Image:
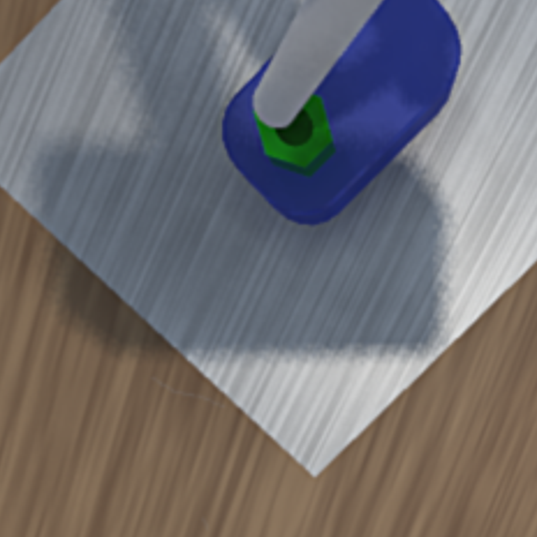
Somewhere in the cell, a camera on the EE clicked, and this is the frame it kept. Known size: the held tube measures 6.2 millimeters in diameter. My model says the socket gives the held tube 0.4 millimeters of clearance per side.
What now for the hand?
Tilt the held tube's top 19 degrees left and 3 degrees down in the image, pivoting on its tip. Shift the held tube 0.0008 m right and 0.0023 m up in the image. Then guide it straight in.

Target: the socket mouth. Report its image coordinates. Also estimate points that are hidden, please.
(293, 125)

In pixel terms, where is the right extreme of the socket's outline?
(313, 126)

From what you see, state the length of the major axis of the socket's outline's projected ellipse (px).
43 px

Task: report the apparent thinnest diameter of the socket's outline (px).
38 px

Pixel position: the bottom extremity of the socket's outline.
(294, 146)

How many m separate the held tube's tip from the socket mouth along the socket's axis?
Hard to tell when looking along the axis: roughly 0.0130 to 0.0290 m. A look from the side would help.

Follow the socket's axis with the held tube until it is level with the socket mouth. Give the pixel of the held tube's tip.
(290, 139)
